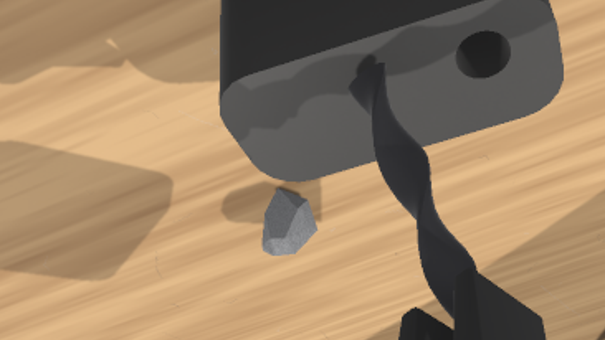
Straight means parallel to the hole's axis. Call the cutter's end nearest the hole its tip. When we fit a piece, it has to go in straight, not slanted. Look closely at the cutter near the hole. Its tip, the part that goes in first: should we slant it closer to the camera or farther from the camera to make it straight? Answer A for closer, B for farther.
B

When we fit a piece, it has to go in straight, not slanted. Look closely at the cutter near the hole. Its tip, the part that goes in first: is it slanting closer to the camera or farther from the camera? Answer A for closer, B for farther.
A

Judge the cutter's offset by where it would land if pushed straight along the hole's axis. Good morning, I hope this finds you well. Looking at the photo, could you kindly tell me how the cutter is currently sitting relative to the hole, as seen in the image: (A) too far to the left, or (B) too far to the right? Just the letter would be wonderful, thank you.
A

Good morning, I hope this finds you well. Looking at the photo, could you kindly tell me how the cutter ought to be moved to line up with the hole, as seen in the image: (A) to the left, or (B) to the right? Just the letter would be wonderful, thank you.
B

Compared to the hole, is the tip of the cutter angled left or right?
Left.

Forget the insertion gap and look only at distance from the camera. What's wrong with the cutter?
Too close to the camera.

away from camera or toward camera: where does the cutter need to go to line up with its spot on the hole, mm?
away from camera, 2.6 mm
